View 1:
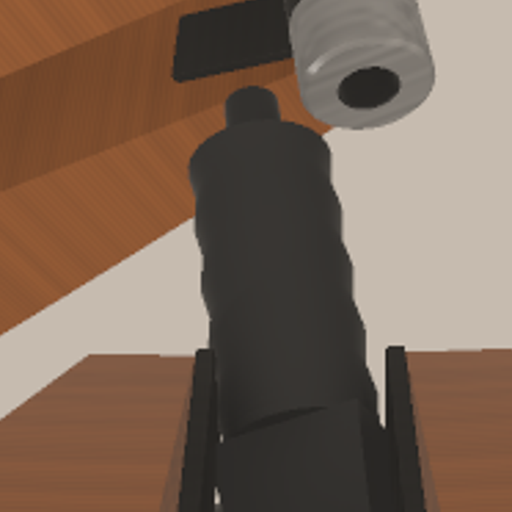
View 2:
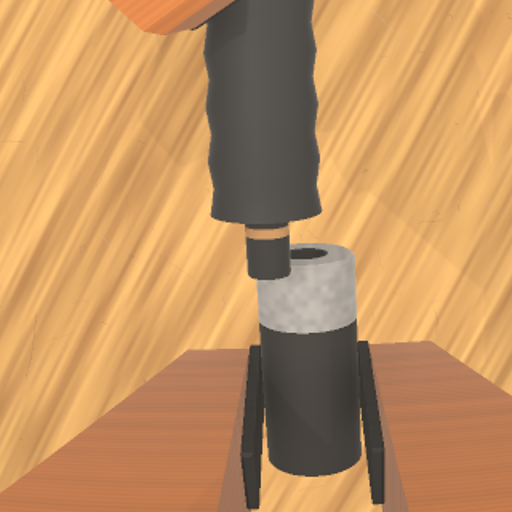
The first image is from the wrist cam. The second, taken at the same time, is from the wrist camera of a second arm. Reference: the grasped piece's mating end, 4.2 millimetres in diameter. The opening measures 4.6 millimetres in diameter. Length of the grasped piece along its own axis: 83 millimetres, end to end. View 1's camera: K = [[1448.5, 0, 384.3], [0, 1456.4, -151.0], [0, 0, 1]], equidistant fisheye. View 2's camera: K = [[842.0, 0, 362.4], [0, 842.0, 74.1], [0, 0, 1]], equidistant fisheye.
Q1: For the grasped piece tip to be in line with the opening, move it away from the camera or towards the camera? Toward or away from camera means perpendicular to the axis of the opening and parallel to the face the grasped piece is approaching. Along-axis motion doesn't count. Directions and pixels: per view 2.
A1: away
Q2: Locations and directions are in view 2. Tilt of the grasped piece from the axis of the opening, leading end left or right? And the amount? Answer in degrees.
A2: 0°
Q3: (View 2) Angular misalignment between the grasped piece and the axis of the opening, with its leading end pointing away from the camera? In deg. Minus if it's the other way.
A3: 0
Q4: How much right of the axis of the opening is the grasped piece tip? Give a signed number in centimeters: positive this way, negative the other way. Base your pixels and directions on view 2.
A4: -0.37
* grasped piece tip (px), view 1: [250, 103]
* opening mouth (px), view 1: [369, 88]
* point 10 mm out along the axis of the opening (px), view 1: [391, 191]
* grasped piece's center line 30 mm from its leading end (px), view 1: [305, 457]
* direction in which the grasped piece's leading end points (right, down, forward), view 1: [-0.17, -0.63, 0.76]
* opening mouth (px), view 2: [304, 253]
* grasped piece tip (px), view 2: [269, 274]
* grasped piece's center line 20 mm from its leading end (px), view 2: [260, 65]
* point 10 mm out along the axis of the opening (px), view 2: [301, 160]
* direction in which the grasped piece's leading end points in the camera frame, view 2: [0.03, 1.00, 0.03]
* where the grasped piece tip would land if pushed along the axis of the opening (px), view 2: [269, 275]
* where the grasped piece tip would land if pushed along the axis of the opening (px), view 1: [250, 101]
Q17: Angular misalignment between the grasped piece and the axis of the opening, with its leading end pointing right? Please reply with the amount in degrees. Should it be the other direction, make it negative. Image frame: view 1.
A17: 0
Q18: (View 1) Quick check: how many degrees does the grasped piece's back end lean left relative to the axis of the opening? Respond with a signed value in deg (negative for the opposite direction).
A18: 0
